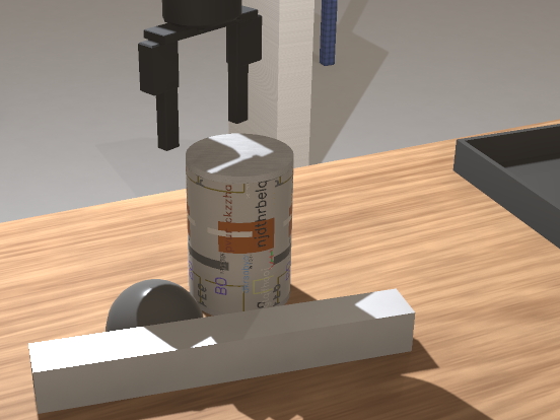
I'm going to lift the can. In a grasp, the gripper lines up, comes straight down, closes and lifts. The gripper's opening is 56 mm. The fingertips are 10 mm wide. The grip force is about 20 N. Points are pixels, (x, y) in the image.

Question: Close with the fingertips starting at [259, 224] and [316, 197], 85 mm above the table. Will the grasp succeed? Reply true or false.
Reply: false
